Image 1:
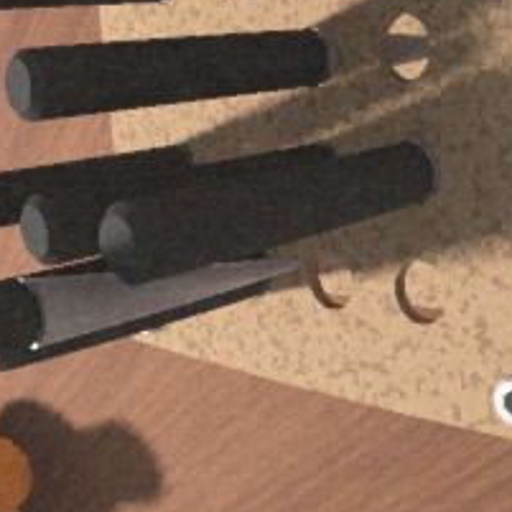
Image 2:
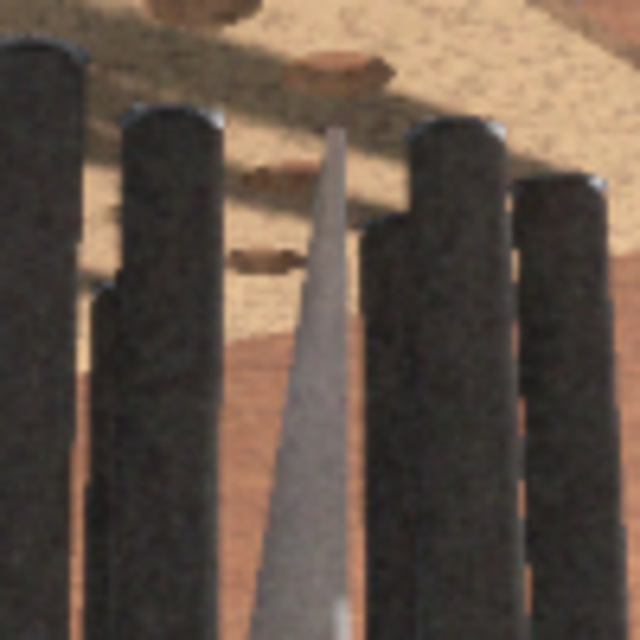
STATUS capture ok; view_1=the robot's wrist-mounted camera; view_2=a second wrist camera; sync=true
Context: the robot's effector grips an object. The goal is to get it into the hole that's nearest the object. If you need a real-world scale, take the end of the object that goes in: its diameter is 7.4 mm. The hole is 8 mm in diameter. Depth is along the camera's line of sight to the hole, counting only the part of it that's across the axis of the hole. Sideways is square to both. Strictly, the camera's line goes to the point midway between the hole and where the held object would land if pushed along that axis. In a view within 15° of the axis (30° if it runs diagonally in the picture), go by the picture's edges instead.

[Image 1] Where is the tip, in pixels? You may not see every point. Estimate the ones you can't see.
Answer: [296, 262]
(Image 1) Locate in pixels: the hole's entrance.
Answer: [330, 281]
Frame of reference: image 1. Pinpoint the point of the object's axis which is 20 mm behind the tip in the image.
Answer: [182, 285]
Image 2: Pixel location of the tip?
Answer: [335, 132]
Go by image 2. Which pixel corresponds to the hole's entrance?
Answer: [337, 74]
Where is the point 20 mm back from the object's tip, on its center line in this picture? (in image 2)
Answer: [315, 407]
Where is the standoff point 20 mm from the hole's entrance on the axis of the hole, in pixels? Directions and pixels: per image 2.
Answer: [341, 352]
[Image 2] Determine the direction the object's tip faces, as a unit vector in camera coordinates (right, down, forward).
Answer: [0.08, -0.87, 0.49]
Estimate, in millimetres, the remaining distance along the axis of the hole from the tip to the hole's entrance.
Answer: 2.5 mm
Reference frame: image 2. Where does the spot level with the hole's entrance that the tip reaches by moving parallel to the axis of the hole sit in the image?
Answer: [335, 99]
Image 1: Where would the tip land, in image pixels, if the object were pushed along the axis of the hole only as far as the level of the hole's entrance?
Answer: [309, 258]
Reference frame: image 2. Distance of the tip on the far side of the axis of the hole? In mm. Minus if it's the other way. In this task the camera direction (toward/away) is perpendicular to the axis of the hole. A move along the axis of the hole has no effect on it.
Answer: +4.6
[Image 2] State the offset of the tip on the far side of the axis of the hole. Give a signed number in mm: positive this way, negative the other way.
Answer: +4.6
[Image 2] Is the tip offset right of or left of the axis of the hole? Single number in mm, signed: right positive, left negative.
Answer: -0.2
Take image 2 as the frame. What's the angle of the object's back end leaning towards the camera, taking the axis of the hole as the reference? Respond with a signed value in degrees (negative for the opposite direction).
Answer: -1
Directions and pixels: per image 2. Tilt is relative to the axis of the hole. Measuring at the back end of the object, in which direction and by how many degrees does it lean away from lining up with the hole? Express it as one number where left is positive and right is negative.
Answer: +5°
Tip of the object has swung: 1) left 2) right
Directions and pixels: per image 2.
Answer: 2
